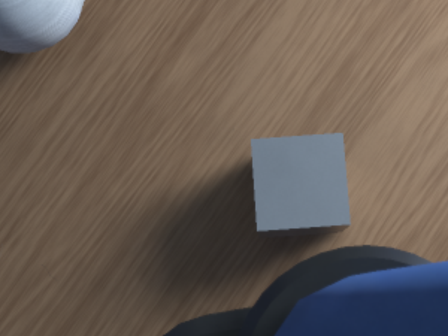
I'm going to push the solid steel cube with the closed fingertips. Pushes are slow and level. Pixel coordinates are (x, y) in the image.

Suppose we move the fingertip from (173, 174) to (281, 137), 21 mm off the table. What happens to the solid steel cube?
It slides, and turns clockwise by about 35° (seen from above).
